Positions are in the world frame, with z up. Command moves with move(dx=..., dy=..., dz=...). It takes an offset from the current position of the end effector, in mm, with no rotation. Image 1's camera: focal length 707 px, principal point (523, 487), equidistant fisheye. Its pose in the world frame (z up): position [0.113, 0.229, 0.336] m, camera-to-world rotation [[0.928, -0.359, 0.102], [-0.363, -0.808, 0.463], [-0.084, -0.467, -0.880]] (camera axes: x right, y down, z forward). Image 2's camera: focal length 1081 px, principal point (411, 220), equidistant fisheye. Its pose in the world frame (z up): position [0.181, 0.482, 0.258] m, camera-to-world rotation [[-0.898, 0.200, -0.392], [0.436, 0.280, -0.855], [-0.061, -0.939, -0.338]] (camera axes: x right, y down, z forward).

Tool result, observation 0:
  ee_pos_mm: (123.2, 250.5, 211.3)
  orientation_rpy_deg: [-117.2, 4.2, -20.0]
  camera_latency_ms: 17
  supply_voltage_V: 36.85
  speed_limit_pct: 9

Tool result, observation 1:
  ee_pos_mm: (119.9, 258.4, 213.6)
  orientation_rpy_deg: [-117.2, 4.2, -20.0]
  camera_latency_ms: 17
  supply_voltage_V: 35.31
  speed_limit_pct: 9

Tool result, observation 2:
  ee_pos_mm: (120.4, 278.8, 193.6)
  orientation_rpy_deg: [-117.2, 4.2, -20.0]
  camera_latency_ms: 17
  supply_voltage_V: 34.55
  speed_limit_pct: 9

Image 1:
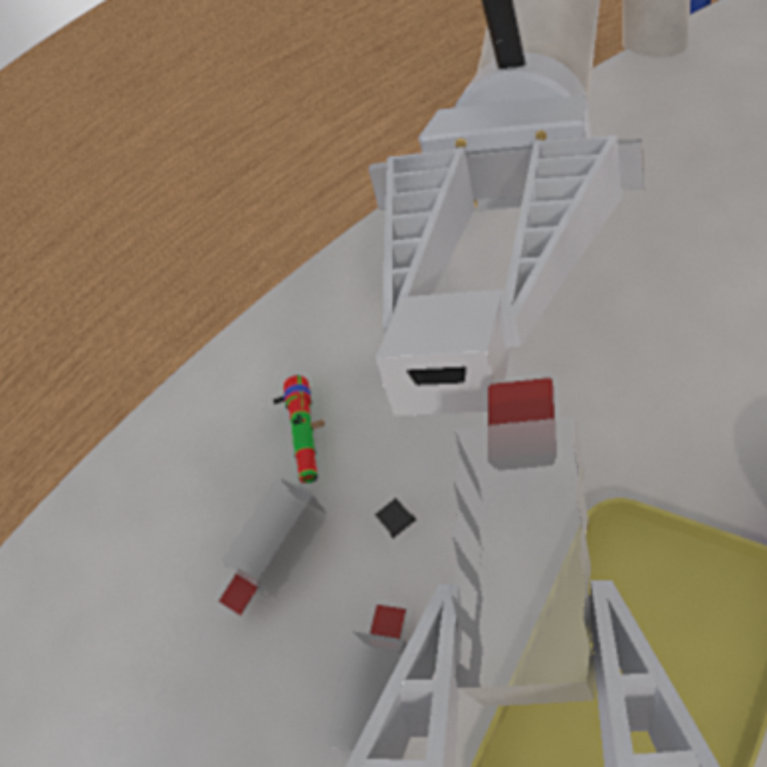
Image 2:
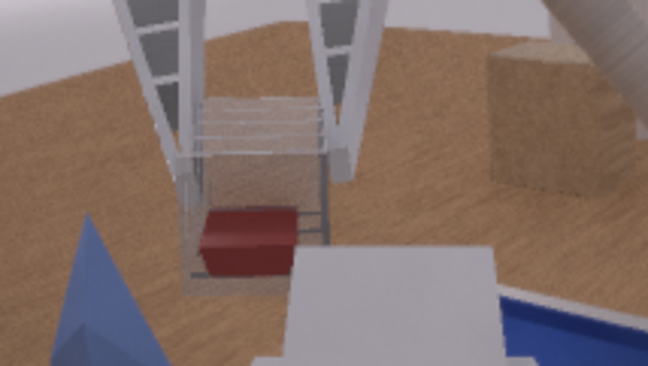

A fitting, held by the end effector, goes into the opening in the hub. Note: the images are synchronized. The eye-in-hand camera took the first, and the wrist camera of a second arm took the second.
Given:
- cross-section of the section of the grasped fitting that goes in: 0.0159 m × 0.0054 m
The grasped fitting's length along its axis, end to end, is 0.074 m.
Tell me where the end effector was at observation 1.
(119.9, 258.4, 213.6)

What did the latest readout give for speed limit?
9%

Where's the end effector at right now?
(120.4, 278.8, 193.6)

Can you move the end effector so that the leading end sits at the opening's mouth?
move(dx=-17.8, dy=14.2, dz=-2.8)
